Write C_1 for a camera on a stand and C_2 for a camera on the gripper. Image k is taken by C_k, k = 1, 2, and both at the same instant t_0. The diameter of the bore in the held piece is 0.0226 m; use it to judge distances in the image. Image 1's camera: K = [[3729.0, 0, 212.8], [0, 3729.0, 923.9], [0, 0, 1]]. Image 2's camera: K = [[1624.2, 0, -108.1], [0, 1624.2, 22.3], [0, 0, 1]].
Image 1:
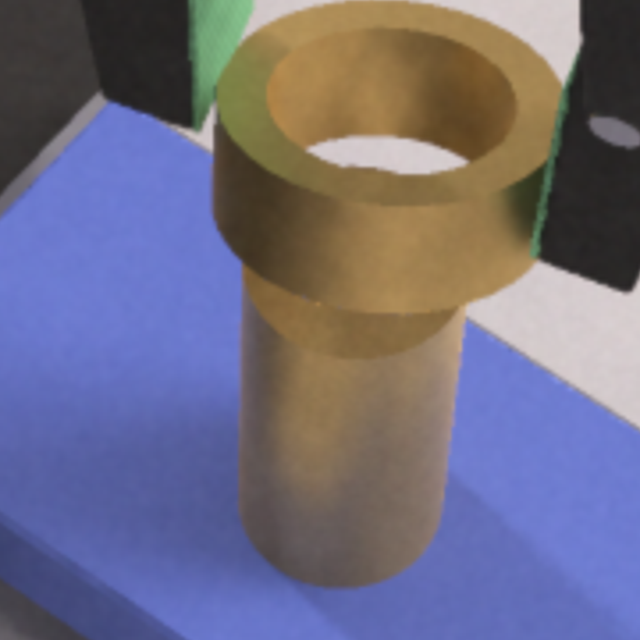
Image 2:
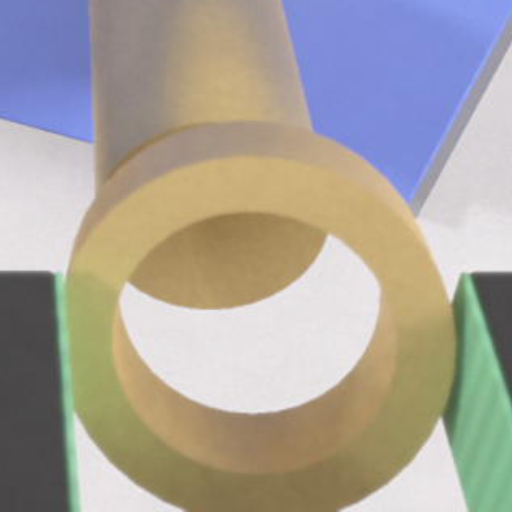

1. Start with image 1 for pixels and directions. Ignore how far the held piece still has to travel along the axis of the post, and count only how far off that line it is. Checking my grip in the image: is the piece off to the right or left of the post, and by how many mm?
Right, 2.0 mm

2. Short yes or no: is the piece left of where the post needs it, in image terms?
No

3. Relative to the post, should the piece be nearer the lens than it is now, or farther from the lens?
Farther

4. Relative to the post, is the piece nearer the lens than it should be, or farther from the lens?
Nearer

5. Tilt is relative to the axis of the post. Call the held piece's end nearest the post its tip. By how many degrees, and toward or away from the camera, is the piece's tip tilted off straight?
19 degrees, toward the camera.

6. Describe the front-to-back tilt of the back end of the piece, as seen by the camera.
Leaning away from the camera
